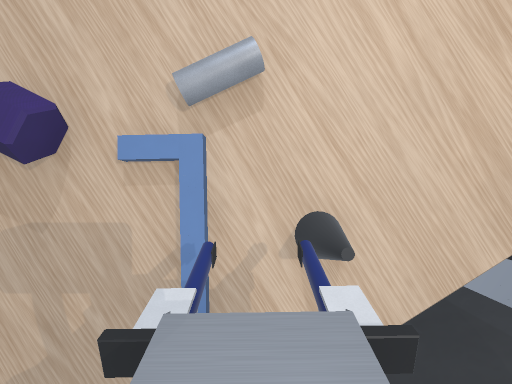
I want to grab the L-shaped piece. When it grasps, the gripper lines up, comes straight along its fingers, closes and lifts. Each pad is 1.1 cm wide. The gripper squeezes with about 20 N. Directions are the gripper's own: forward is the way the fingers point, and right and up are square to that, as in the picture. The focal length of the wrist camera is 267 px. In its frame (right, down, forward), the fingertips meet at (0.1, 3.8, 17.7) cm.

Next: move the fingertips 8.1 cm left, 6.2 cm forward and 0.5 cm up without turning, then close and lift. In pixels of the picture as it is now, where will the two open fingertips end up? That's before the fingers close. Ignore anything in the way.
(134, 212) and (195, 211)

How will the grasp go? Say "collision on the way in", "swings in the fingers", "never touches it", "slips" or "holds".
collision on the way in
